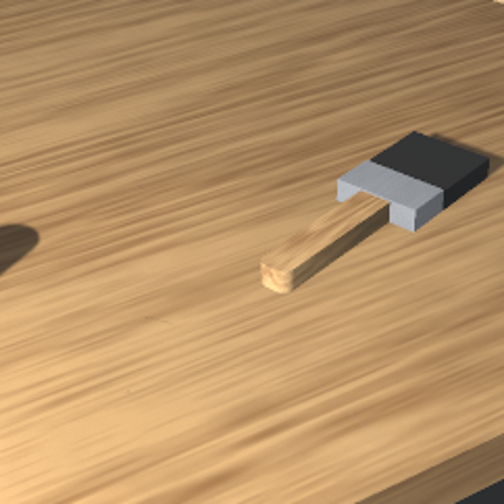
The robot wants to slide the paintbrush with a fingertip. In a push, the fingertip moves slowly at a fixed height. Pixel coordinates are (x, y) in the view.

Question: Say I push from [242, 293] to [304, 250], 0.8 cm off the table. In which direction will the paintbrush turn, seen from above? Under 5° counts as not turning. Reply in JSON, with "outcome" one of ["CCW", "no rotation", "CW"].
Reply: {"outcome": "no rotation"}
